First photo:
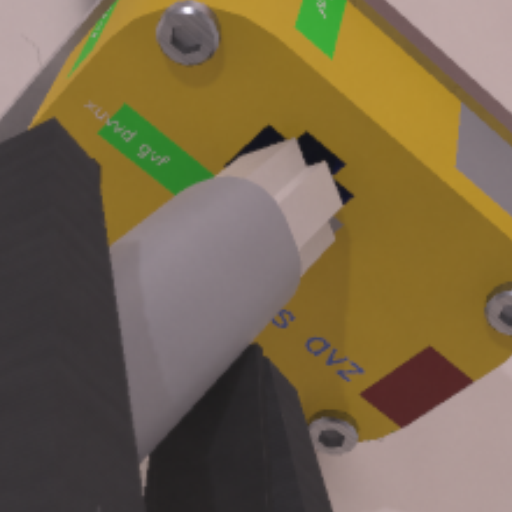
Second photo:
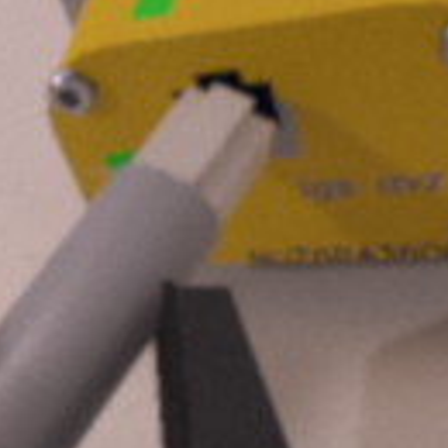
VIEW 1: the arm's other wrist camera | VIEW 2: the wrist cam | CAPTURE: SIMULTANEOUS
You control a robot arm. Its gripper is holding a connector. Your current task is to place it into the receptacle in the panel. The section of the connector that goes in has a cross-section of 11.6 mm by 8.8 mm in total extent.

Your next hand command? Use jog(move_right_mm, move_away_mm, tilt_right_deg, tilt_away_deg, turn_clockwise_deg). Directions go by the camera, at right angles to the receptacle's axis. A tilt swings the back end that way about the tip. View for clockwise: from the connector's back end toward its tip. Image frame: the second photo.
jog(-0.7, 0.0, 17, -7, -21)
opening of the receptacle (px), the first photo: [288, 180]
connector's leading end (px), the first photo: [288, 196]
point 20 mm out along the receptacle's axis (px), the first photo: [259, 294]
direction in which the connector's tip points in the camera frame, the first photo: [0.46, -0.43, 0.78]
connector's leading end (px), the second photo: [229, 122]
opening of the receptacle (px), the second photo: [226, 109]
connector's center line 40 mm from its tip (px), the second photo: [50, 368]
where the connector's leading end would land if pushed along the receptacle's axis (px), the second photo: [232, 111]
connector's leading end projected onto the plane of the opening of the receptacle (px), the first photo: [291, 186]
